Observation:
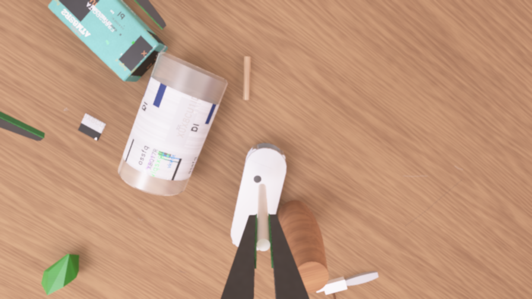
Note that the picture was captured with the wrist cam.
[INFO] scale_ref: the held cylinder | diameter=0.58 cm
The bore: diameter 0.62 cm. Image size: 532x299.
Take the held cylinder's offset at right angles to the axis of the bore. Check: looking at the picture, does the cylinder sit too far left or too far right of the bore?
Too far right
